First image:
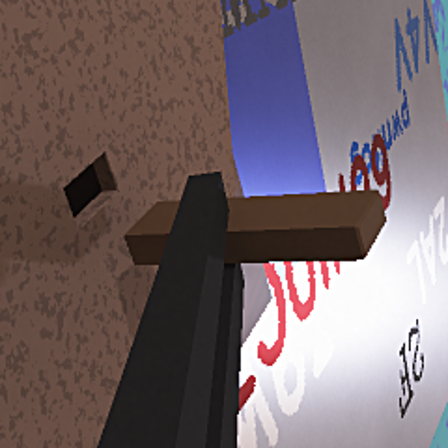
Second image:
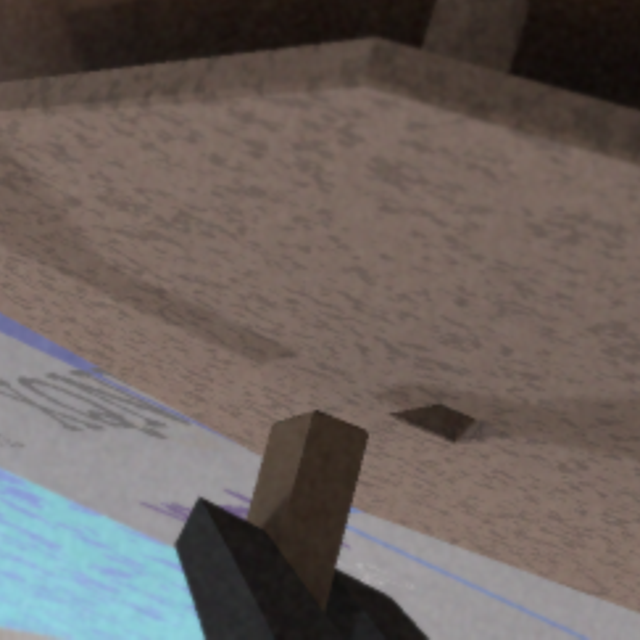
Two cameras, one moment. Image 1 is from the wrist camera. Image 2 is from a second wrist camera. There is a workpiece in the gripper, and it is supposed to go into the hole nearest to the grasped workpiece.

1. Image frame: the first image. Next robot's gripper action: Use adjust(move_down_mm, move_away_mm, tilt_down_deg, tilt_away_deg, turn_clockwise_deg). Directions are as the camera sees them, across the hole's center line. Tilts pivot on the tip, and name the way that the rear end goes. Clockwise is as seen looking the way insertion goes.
adjust(-6.7, -7.6, 1, 3, 0)
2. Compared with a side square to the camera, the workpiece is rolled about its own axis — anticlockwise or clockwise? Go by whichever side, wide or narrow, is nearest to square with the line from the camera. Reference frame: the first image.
Anticlockwise
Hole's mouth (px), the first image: (92, 189)
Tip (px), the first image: (144, 232)
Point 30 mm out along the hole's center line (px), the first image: (280, 181)
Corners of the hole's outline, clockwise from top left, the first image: (64, 188), (105, 152), (117, 190), (78, 228)
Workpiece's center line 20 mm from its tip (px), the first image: (261, 228)
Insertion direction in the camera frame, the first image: [-0.92, 0.05, 0.38]
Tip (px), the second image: (320, 425)
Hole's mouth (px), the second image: (448, 425)
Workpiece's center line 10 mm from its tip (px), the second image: (290, 538)
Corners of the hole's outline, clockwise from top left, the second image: (388, 414), (441, 404), (512, 436), (454, 444)
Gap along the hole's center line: 3.7 mm
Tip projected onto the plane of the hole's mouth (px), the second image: (333, 384)
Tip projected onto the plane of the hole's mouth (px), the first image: (123, 233)
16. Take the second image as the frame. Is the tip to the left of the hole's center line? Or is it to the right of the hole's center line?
Left
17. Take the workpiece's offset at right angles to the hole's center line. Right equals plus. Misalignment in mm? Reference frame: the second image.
-10.1 mm
